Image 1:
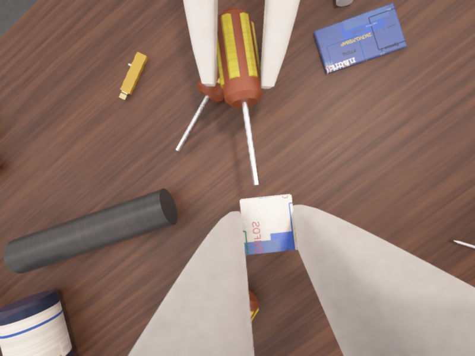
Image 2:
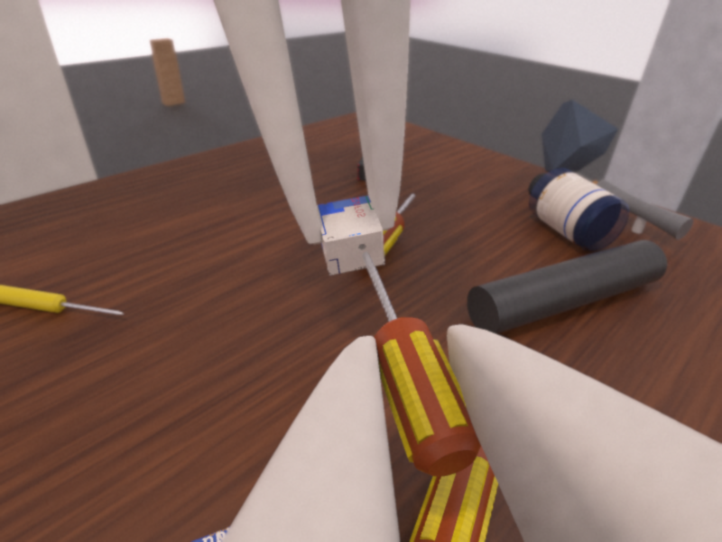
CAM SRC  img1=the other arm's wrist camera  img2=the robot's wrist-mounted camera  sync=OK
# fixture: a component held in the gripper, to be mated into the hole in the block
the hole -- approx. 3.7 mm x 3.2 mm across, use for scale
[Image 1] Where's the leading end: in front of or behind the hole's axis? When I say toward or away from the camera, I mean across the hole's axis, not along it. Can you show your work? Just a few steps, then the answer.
Image 1: leading end at (256, 185), hole at (258, 197)
Image 2: leading end at (365, 254), hole at (362, 246)
Let g be the gap along the axis, d the offset away from image 1's camera, and s the offset to the right in image 1
s ≈ 0.0 mm
In image 1 it looks 6.3 mm out along the axis: 1.0 g - 0.03 d = 6.3
In image 2 it looks 3.3 mm out along the axis: 0.65 g + 0.74 d - 0.18 s = 3.3
Solving: g = 6.3 mm, d = -1.0 mm
Final answer: In front
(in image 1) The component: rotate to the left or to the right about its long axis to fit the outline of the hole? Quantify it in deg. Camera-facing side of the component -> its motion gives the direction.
Can't tell exactly from this view: somewhere between 15° left and 25° right. I'd look again from closer, or from another side.
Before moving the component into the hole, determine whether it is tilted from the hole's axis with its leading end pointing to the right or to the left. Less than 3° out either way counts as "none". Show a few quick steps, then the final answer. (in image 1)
Leading end at (256, 185)
50 mm back along its center line: (242, 89)
If it were straight, that would be at (246, 89)
The difference has a component of 3.6 px to the left
At about 1.93 px/mm, that's 3.6 / 1.93 = 1.9 mm
Its back end leans asin(1.9 / 50) = 2° that way, so its leading end points to the right
Final answer: none
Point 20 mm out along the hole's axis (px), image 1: (253, 158)
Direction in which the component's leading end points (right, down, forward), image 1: [0.14, 0.99, -0.10]
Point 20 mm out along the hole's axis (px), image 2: (373, 278)
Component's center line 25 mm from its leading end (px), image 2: (382, 296)
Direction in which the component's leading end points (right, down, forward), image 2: [-0.25, -0.64, 0.72]
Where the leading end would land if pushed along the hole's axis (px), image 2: (362, 245)
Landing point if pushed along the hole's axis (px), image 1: (258, 197)
